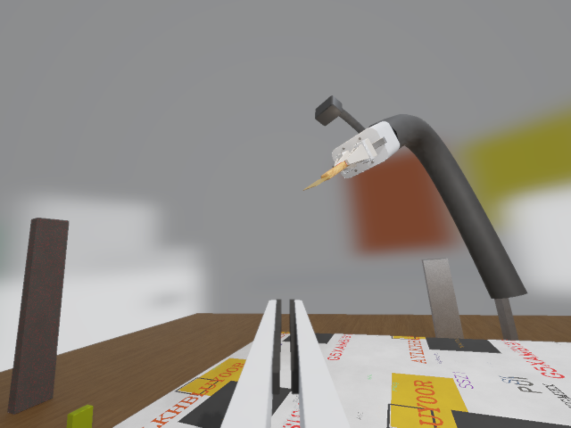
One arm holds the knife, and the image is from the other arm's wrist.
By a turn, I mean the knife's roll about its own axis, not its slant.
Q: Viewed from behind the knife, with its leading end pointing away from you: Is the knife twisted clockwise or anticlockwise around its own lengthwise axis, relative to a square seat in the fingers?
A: Anticlockwise
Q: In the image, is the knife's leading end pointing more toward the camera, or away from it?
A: Toward
